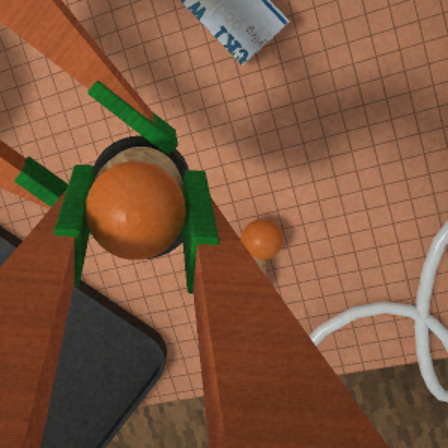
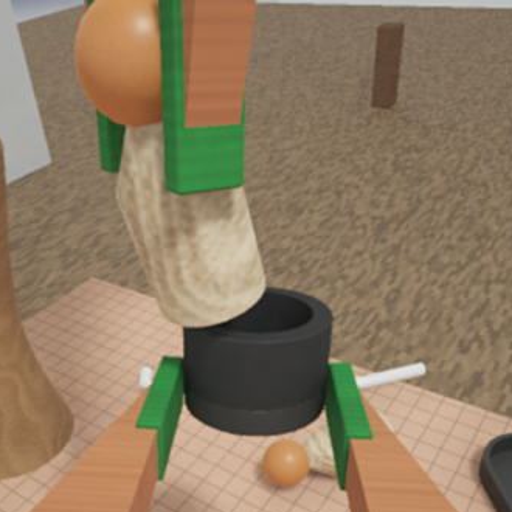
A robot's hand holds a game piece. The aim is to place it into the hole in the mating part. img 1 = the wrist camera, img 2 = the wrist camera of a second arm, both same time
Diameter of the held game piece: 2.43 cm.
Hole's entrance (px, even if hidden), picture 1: [139, 213]
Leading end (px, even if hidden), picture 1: [141, 186]
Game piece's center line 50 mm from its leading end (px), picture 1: [134, 210]
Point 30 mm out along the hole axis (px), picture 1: [136, 263]
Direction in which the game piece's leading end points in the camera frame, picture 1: [0.11, -0.10, 0.99]
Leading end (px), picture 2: [212, 295]
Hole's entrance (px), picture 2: [257, 310]
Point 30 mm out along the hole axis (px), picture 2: [261, 179]
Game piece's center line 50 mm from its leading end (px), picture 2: [136, 55]
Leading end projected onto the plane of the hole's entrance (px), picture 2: [212, 321]
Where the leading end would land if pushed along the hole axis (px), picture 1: [141, 178]
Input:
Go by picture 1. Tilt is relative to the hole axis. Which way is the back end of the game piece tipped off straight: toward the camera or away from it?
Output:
The back end is tipped toward the camera.
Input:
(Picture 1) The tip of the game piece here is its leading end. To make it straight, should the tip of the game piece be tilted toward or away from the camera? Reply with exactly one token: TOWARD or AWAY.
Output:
TOWARD
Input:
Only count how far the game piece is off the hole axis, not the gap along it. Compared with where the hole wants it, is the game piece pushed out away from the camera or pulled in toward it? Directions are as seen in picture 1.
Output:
Pulled in
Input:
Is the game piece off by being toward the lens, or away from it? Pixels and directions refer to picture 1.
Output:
Toward the lens, 12.5 mm.
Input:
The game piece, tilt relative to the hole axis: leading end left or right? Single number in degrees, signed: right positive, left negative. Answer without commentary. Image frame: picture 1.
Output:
1
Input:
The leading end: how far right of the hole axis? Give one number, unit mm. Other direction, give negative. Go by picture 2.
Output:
-10.2
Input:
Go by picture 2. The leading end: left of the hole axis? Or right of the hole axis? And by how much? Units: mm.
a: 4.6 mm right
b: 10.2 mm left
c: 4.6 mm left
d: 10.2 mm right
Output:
b
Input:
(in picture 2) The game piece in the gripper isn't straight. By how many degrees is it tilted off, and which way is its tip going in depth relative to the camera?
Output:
12°, tip away from the camera
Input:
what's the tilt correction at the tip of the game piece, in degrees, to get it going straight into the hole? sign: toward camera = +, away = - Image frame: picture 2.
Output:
+12°
